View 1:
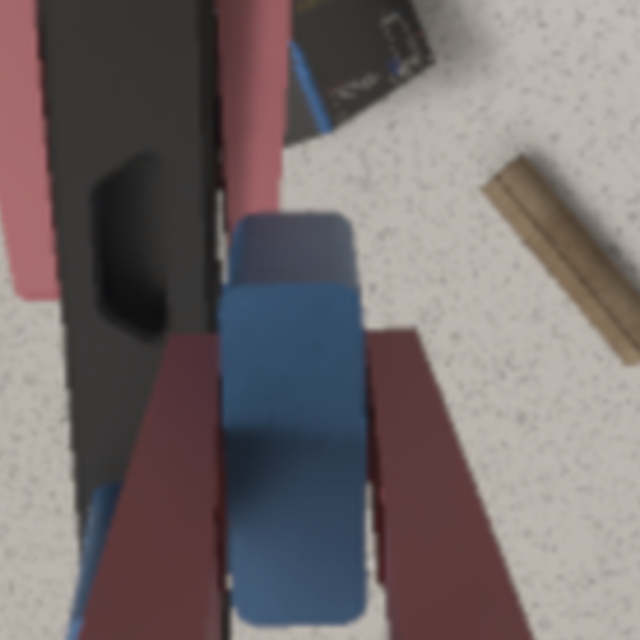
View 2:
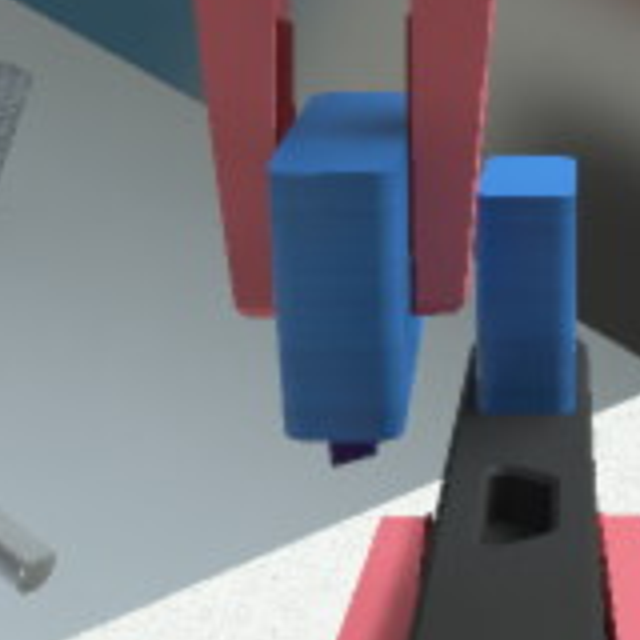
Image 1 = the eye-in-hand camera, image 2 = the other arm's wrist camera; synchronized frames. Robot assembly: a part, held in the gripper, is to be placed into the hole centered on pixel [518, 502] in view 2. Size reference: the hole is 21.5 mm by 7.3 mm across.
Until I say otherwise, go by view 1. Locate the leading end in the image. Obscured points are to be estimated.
(297, 344)
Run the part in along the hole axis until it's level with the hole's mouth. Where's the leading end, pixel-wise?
(297, 325)
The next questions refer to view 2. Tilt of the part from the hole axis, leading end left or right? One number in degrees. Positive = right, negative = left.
0
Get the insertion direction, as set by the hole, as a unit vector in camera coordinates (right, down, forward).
[-0.01, 0.93, 0.36]
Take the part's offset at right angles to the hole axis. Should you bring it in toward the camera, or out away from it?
In toward the camera
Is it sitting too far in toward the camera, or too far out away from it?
Too far out away from it
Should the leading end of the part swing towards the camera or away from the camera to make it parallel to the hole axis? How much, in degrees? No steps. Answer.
Towards, 7°
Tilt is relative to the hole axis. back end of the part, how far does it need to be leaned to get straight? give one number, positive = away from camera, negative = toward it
+7°
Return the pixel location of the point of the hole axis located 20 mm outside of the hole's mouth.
(518, 323)
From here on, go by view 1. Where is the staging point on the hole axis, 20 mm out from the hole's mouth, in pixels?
(115, 325)
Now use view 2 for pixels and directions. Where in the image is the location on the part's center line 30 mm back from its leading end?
(351, 175)
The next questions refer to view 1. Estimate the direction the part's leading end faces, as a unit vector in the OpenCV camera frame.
[0.00, -0.26, 0.97]
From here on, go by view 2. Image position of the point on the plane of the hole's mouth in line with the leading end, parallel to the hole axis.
(363, 470)
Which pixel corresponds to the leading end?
(361, 429)
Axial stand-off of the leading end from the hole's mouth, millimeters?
5.0 mm
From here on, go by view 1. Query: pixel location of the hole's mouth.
(132, 251)
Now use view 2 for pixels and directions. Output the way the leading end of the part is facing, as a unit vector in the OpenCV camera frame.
[-0.02, 0.88, 0.48]
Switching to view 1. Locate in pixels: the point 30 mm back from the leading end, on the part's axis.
(296, 441)
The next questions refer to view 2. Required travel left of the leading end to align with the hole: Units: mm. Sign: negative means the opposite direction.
-17.2
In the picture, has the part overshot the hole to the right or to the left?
It has overshot to the left.
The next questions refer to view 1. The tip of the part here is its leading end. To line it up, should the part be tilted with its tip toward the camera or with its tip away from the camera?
Tilt it 7° with its tip toward the camera.
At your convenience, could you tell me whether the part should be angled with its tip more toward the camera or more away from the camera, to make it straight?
Toward
